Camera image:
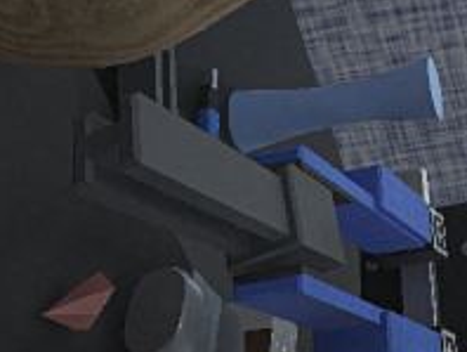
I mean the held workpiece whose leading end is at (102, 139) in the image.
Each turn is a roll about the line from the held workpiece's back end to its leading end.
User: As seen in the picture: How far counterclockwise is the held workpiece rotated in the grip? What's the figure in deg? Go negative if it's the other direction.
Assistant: 10

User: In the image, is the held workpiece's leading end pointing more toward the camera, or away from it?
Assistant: toward

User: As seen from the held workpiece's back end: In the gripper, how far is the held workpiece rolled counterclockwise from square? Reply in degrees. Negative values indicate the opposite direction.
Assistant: -10

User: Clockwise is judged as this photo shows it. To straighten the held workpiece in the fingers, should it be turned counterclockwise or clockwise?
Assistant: clockwise

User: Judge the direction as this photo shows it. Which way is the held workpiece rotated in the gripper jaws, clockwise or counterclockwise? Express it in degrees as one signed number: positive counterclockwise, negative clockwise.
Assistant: 10
